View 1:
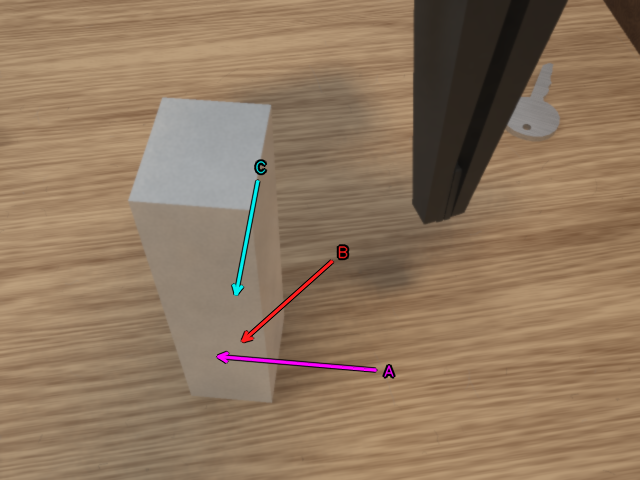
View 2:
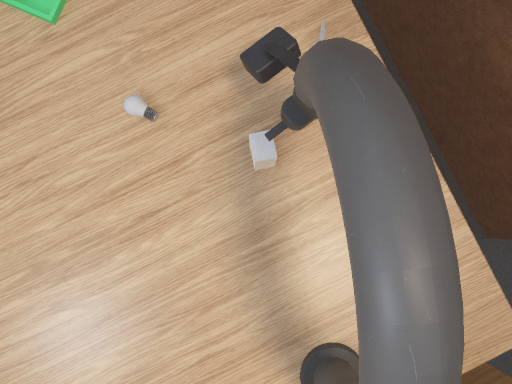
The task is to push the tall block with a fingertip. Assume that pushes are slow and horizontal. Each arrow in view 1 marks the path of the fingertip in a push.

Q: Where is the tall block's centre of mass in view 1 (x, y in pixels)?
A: (225, 272)
